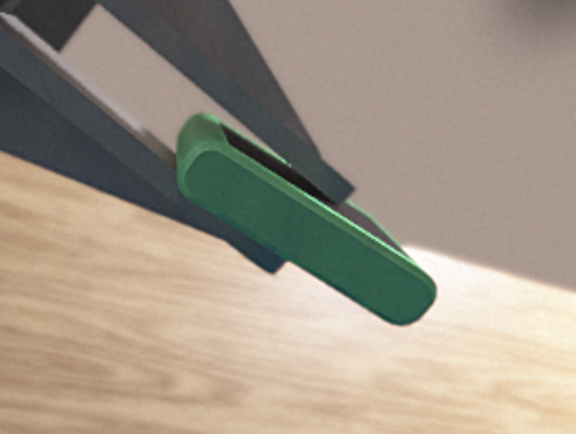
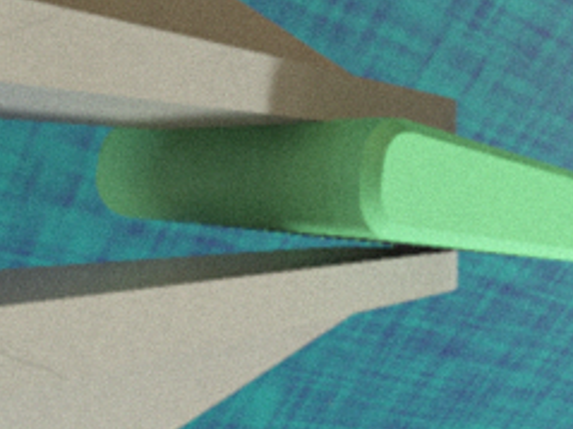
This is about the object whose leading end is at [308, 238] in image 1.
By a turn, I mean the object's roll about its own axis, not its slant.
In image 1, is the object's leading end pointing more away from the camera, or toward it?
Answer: Toward

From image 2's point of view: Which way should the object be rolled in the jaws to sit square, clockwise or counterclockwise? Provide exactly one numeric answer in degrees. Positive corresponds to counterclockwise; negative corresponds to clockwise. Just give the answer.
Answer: 7
